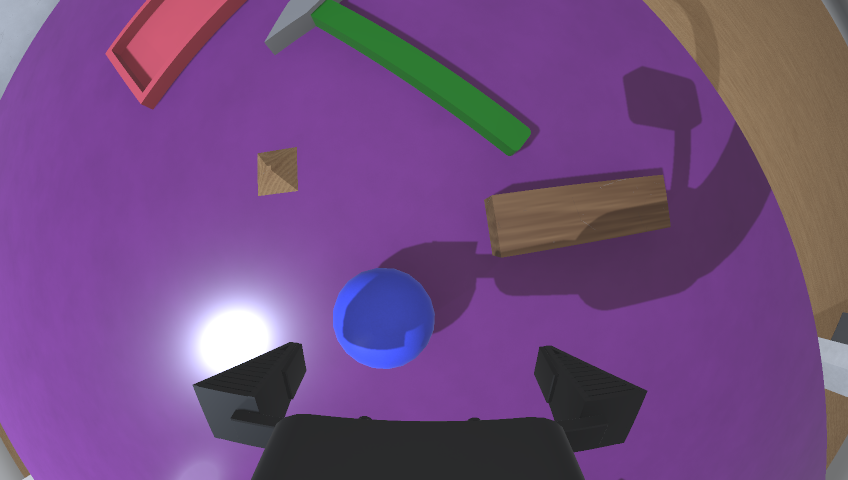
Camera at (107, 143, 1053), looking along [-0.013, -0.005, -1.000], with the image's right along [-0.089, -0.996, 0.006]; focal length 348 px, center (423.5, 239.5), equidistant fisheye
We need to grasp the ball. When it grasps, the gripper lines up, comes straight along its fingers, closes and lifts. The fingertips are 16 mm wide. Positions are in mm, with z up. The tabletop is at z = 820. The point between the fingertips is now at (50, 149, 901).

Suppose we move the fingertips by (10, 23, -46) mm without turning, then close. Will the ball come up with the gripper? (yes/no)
yes

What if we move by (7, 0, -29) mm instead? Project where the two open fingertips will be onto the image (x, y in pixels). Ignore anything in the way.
(319, 327) and (519, 330)

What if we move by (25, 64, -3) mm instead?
(193, 308) and (396, 322)

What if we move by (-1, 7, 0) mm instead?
(291, 359) and (522, 364)

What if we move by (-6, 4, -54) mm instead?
(327, 338) and (504, 341)

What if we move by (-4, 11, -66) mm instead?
(321, 330) and (489, 334)

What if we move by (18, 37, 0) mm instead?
(231, 321) and (456, 333)

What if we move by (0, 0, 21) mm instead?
(289, 372) and (550, 376)

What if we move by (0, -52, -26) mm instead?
(413, 336) and (603, 329)
